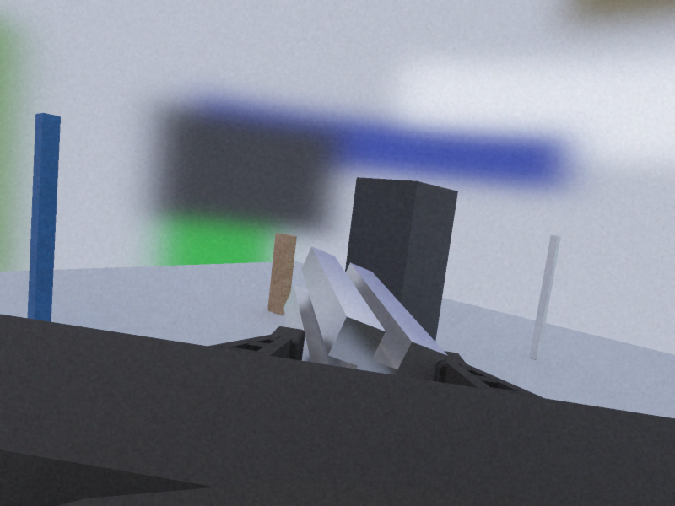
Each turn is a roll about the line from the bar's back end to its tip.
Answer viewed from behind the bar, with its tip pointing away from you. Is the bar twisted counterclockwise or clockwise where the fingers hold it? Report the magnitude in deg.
clockwise, 18 degrees
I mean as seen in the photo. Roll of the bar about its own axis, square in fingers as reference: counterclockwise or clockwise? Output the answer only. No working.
clockwise
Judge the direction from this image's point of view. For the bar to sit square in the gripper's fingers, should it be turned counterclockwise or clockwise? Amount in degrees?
counterclockwise, 18 degrees
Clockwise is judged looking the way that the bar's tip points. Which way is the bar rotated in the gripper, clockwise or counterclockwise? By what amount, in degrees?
clockwise, 18 degrees
